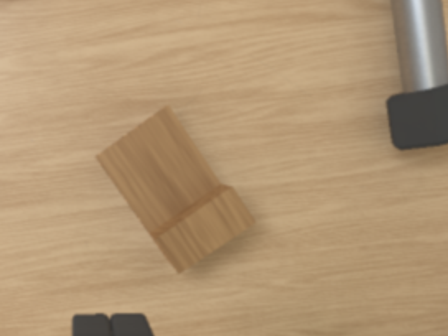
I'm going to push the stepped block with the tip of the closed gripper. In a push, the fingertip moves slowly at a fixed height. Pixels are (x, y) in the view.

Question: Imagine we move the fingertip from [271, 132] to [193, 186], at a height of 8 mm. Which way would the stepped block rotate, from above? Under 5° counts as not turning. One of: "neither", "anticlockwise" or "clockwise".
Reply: neither

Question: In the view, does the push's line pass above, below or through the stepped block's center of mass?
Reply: Through it

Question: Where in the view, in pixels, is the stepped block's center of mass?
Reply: [178, 200]

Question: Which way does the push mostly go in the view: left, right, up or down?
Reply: left
